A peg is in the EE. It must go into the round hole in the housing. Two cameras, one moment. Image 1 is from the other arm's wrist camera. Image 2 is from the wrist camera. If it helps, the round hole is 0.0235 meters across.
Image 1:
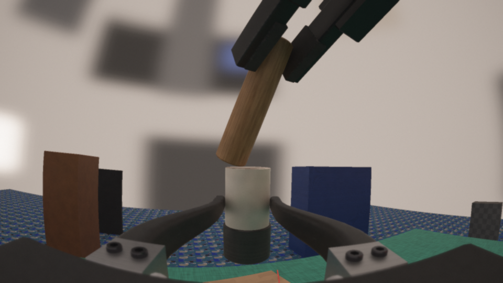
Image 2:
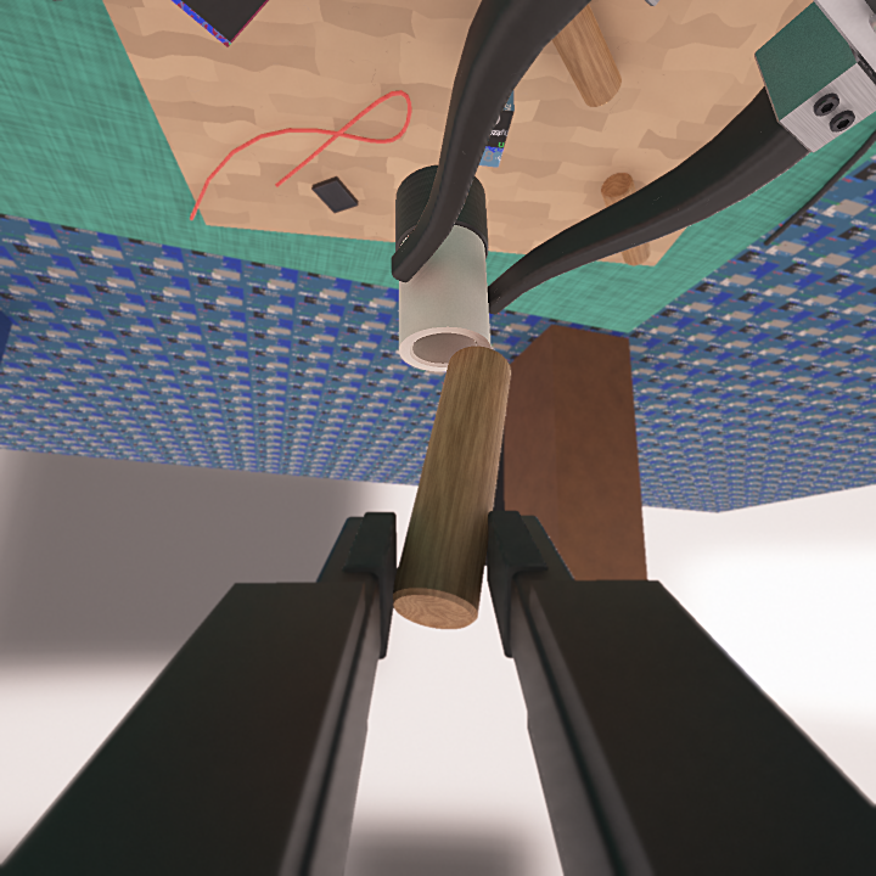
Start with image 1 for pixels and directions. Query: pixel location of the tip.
(230, 160)
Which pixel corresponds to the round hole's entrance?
(247, 167)
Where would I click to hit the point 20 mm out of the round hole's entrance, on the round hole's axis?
(248, 140)
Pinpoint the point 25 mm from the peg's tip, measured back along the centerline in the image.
(243, 128)
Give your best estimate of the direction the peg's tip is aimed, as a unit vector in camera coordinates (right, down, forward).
[-0.37, 0.92, 0.13]
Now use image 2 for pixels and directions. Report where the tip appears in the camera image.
(479, 368)
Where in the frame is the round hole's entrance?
(444, 351)
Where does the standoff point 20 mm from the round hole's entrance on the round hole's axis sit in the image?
(446, 402)
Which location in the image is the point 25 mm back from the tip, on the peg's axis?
(470, 418)
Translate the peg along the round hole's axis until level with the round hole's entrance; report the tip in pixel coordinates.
(478, 355)
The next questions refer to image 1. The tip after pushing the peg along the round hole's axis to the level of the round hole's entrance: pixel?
(230, 167)
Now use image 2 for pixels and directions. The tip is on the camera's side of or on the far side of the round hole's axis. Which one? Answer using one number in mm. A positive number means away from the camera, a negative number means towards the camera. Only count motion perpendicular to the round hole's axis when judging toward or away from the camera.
+4.8
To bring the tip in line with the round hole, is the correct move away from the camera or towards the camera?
towards
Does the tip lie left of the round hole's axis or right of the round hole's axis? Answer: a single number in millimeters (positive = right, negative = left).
+12.4
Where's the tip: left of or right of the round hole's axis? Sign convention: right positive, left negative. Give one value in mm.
+12.4
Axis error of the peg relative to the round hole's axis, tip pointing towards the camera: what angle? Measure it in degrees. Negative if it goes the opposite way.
-21
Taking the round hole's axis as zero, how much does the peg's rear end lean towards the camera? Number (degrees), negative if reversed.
+21
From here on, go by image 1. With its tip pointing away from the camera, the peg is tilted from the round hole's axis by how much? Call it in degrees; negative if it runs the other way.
+12
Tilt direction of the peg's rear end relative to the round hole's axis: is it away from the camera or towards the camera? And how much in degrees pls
12° towards
